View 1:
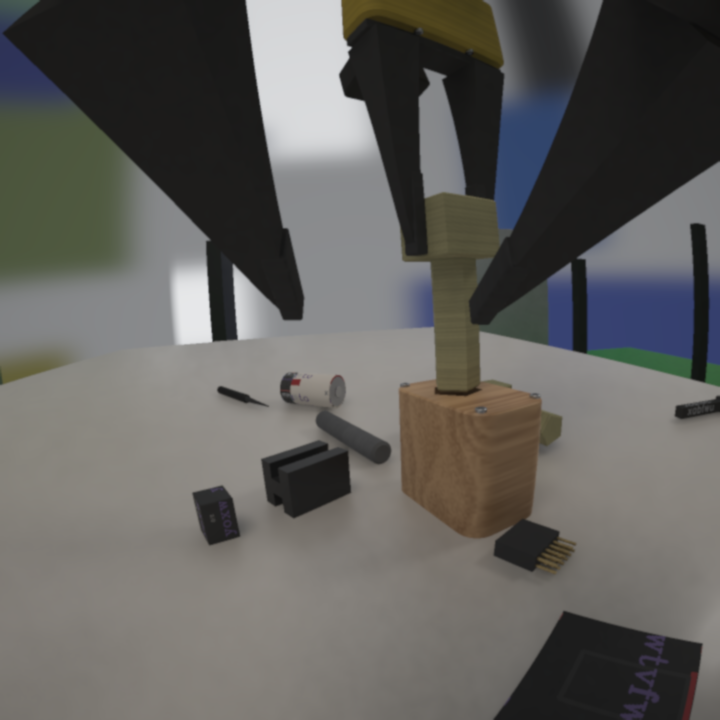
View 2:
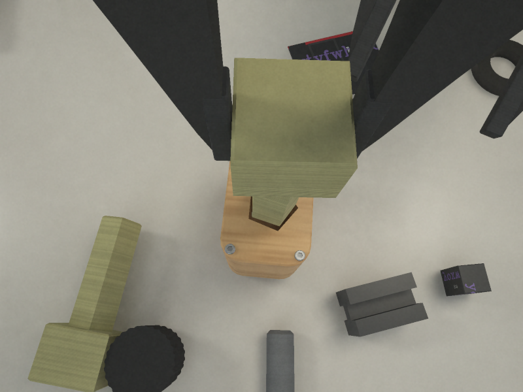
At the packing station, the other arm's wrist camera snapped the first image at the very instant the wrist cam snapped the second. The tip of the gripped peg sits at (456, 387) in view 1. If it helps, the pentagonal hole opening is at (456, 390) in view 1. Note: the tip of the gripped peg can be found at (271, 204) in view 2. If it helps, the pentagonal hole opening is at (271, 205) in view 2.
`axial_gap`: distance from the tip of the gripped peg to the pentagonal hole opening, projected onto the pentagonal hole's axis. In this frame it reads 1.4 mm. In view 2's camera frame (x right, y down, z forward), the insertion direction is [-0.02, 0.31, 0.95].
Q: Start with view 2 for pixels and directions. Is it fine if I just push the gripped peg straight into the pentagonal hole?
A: No. Twist the gripped peg 4.4° clockwise, as seen from its tail end. Then slide it straight in.
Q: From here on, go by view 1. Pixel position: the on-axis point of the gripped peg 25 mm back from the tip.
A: (455, 336)
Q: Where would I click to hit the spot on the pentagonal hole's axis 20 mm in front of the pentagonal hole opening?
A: (455, 350)
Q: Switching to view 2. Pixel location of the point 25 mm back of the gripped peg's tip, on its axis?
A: (275, 187)
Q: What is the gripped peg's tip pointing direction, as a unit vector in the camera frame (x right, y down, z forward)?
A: [-0.03, 0.31, 0.95]
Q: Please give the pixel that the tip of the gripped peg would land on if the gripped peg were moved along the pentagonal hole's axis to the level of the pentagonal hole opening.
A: (271, 205)
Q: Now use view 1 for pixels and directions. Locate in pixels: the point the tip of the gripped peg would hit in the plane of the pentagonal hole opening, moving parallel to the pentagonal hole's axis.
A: (456, 390)
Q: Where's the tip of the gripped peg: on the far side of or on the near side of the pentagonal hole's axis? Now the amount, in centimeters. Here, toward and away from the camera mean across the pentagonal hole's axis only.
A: near side, 0.02 cm
